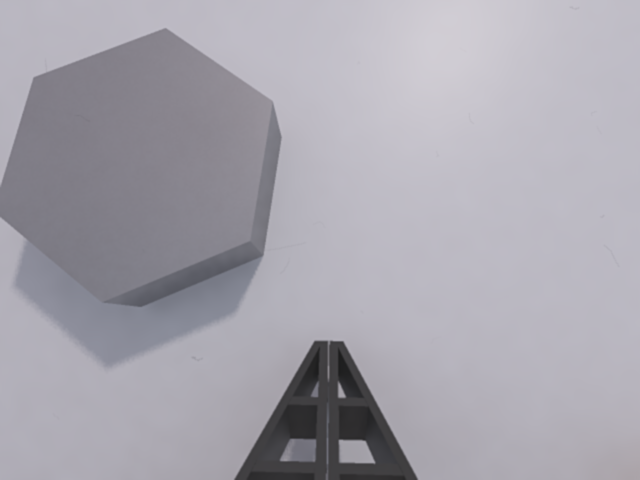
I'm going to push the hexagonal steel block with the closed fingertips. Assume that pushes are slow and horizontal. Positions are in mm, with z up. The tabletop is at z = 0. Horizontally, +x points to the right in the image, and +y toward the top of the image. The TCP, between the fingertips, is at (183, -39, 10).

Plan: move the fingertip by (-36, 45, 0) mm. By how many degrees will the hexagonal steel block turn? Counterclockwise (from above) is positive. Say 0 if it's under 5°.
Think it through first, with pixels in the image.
The push goes from (328, 356) to (210, 202).
In the image, it goes mostly up.
The center of mass is at (153, 170).
The push's line passes right of the center of mass.
Pushing up, right of the center of mass, turns it counterclockwise.
Answer: 7

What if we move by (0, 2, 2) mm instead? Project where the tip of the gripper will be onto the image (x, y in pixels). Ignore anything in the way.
(328, 350)
